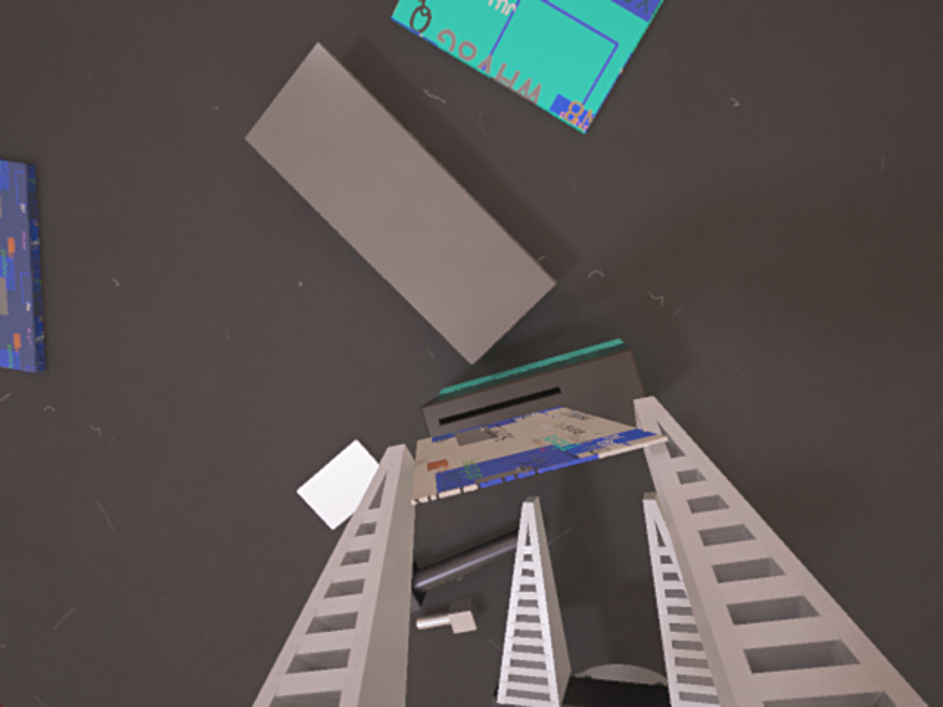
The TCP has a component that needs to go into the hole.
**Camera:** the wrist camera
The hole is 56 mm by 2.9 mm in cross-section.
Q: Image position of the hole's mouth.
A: (498, 406)

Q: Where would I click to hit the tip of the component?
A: (490, 424)

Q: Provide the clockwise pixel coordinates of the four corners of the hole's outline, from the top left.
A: (438, 419), (559, 386), (561, 393), (440, 425)

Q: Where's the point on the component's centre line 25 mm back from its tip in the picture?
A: (499, 433)

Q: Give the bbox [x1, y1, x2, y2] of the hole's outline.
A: [438, 386, 561, 425]

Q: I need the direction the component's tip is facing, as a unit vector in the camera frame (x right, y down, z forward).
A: [-0.09, 0.03, 1.00]

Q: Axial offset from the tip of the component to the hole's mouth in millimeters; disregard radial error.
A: Can't tell exactly when looking along the axis: about 31 to 55 mm. A look from the side would settle it.

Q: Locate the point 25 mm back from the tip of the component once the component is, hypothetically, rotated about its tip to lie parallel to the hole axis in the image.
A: (479, 440)

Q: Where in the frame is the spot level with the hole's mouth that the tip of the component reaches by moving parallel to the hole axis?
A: (502, 406)

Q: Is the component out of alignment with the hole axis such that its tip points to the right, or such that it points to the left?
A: left

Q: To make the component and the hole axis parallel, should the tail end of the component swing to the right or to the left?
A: left

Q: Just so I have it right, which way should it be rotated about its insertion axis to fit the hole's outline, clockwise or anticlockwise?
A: Anticlockwise

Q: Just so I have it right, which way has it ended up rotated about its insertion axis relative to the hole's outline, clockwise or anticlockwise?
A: Clockwise

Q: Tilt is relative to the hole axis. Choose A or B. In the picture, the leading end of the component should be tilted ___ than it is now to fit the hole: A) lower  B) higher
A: B

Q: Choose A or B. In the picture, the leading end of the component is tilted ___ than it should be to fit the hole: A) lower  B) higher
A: A
